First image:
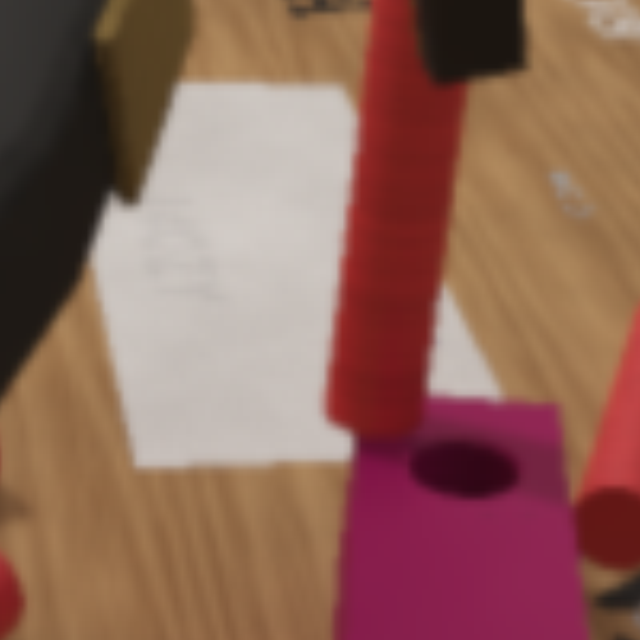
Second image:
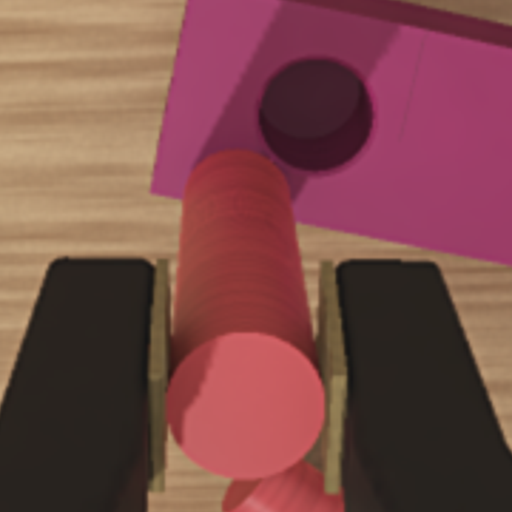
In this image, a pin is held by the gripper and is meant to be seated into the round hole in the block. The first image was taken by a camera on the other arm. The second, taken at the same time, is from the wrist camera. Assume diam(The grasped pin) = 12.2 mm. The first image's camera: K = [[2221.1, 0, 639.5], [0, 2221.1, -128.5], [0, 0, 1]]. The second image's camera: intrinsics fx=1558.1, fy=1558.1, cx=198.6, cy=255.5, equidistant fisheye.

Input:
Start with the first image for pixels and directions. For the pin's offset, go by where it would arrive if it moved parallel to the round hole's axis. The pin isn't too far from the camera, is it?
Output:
Yes, it is.

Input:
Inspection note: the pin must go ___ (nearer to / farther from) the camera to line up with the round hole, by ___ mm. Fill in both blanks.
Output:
Nearer to, 6.2 mm

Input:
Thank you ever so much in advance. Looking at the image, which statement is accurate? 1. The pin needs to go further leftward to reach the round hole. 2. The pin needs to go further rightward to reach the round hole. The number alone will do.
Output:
2

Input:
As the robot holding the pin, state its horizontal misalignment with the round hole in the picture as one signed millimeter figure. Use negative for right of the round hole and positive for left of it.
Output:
+11.4 mm

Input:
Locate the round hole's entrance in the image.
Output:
x=463, y=466

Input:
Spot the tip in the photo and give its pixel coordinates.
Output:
x=373, y=412

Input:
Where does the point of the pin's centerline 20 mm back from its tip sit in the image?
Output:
x=393, y=258

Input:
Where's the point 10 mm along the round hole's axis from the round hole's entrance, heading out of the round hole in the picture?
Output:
x=474, y=389

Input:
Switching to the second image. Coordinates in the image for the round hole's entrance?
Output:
x=316, y=116

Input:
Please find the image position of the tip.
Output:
x=236, y=201

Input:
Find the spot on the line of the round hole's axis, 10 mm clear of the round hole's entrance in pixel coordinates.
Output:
x=322, y=136

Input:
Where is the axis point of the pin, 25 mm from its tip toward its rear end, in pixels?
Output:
x=239, y=267

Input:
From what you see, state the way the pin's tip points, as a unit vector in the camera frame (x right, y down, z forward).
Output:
[0.01, -0.29, 0.96]

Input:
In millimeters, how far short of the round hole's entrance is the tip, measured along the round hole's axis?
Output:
2.1 mm

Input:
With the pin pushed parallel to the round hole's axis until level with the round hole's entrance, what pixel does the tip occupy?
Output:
x=236, y=196

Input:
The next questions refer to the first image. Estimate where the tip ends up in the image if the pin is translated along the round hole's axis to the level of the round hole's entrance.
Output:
x=371, y=428
